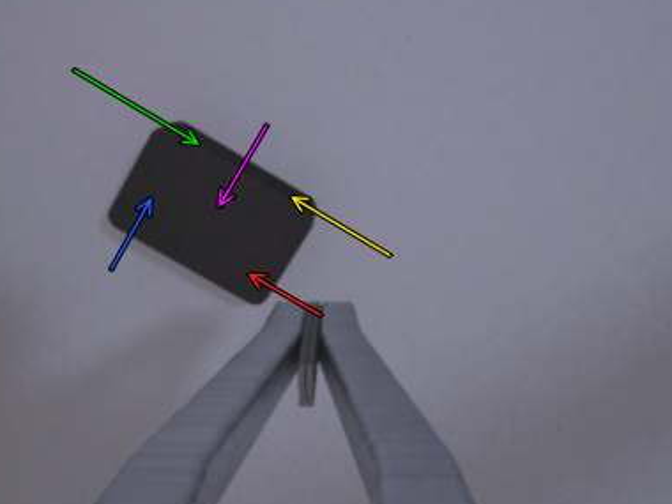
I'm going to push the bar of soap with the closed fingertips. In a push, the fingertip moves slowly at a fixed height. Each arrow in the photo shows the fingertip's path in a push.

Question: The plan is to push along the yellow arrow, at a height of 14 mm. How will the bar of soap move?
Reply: It slides, and turns counterclockwise by about 15° (seen from above).
